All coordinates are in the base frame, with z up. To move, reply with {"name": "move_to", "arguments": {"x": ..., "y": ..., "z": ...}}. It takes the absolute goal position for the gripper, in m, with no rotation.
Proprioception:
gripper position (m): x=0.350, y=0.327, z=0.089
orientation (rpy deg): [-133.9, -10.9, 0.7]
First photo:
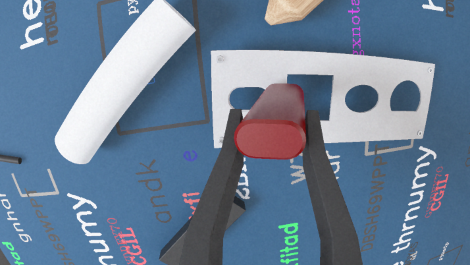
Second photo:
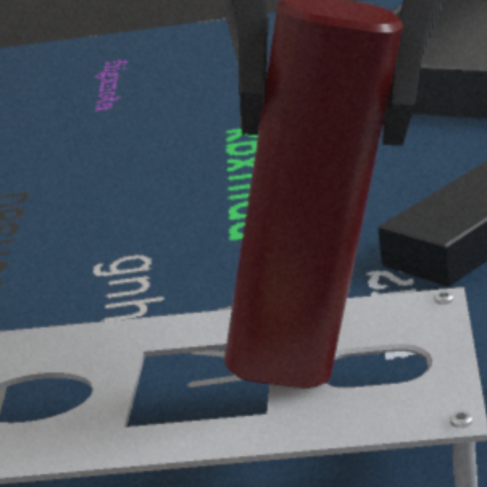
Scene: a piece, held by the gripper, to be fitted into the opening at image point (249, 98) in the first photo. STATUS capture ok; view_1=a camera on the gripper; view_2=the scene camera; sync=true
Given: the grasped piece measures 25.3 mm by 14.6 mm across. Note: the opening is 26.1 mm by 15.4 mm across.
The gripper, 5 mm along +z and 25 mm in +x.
{"name": "move_to", "arguments": {"x": 0.375, "y": 0.327, "z": 0.094}}
